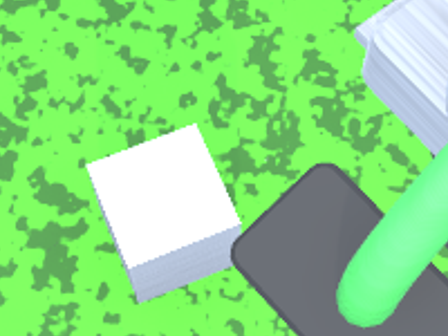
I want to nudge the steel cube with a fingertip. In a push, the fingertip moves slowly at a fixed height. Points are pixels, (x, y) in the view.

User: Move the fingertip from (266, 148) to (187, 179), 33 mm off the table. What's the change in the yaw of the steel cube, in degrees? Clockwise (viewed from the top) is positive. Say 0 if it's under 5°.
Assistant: -17
